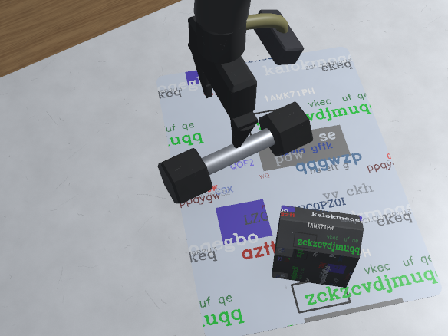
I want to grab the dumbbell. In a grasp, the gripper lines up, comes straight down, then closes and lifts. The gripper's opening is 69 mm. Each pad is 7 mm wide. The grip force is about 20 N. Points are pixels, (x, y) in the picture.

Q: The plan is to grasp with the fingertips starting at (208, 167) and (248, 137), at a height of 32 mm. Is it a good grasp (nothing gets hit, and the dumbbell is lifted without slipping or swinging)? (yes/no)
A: no
